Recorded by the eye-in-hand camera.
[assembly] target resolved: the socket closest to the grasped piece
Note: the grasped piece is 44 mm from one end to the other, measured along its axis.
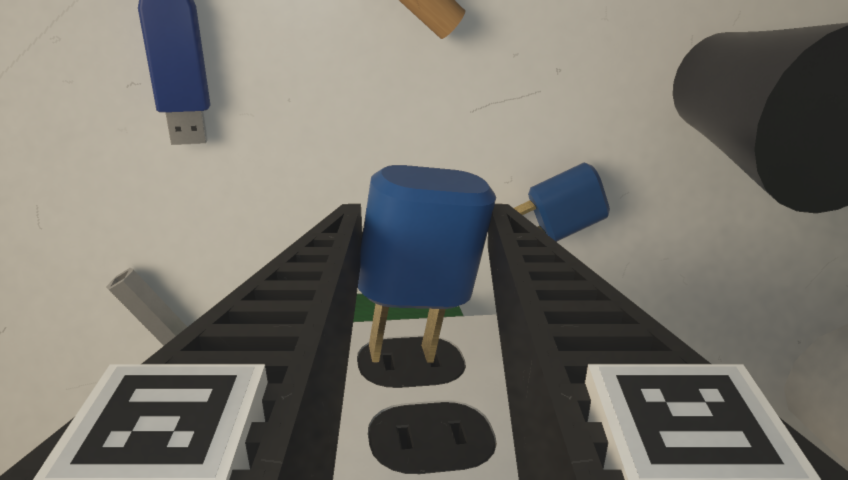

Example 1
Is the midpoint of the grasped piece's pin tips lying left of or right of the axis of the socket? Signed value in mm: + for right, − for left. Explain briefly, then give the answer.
Tip at (400, 354), socket at (431, 434)
Gap along the axis ≈ 17.9 mm
Pushed straight in, it lands at (398, 416)
Its miss has a component of 34.5 px left
Scale that way ≈ 4.2 px/mm
Offset = 34.5 / 4.2 = 8.2 mm
Answer: -8.2
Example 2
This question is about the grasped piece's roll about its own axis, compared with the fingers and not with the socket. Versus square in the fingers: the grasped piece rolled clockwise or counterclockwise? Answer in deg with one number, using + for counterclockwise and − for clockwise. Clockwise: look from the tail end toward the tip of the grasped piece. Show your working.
Across its tip, its midline runs from (370, 354) to (430, 355)
Square in the fingers, that would run from (370, 350) to (430, 359)
So it's rolled about 12° counterclockwise
Answer: 12
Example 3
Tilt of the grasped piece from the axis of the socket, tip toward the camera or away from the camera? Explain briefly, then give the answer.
If it were straight, the grasped piece would be seen about 55° from end-on
It's seen about 53° from end-on
Its tail end leans 55 - 53 = 2° toward the camera, so its tip points away from the camera
Answer: Away
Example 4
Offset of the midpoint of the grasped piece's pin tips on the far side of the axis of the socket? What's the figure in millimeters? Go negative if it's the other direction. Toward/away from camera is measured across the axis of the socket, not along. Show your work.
Tip at (400, 354), socket at (431, 434)
Gap along the axis ≈ 17.9 mm
Pushed straight in, it lands at (398, 416)
Its miss has a component of 16.1 px away from the camera
Scale that way ≈ 2.84 px/mm
Offset = 16.1 / 2.84 = 5.7 mm
Answer: 5.7
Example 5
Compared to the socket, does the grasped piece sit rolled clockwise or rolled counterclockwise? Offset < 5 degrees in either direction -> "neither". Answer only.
neither
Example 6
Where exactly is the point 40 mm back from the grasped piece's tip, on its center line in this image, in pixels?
(432, 198)
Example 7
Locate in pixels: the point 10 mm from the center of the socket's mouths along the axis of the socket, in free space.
(434, 399)
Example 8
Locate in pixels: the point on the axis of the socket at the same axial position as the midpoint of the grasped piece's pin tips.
(436, 371)
